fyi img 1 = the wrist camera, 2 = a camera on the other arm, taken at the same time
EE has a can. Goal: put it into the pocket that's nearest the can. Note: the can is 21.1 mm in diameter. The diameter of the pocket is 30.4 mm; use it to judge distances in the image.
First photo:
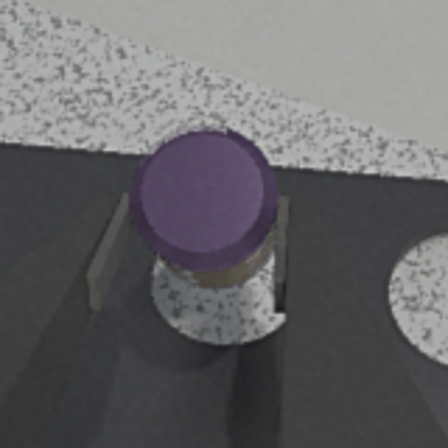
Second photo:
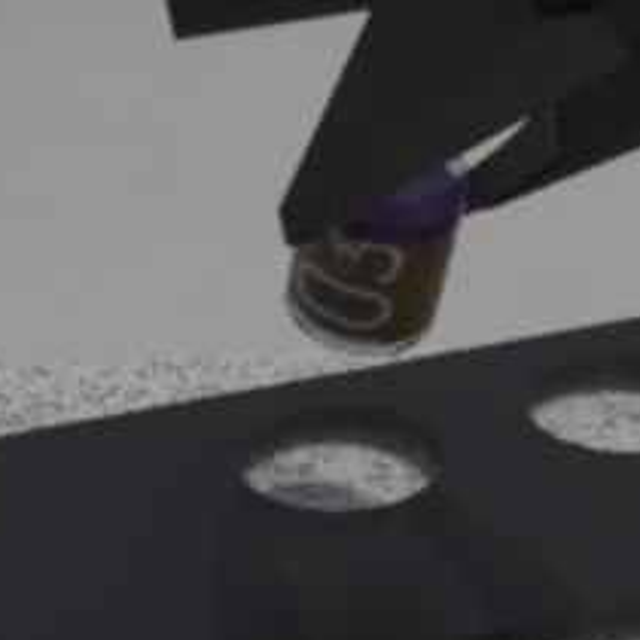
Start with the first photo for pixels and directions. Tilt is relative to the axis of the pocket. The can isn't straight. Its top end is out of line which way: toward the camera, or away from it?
toward
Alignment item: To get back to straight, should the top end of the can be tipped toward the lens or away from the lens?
The top end should be tipped 18° away from the lens.
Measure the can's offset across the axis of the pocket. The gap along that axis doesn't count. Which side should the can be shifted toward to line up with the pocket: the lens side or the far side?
the far side
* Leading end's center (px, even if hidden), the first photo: (216, 228)
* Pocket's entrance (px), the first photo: (229, 269)
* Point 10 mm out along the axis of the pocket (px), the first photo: (224, 244)
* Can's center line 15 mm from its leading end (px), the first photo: (209, 209)
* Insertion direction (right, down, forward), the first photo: [0.02, 0.49, 0.87]
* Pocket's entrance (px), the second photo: (339, 455)
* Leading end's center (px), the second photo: (358, 313)
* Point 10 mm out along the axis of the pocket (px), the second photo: (339, 395)
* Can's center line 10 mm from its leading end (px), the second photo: (370, 257)
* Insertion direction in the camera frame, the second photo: [0.06, 0.76, 0.64]
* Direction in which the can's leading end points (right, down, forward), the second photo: [-0.09, 0.55, 0.83]
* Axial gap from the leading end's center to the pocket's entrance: 25.1 mm
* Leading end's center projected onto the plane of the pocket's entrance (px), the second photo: (357, 470)
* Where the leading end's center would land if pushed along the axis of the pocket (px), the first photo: (230, 293)
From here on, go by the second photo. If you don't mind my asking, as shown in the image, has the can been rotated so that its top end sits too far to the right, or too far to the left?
Its top end sits 9° too far to the right.
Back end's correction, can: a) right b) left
b
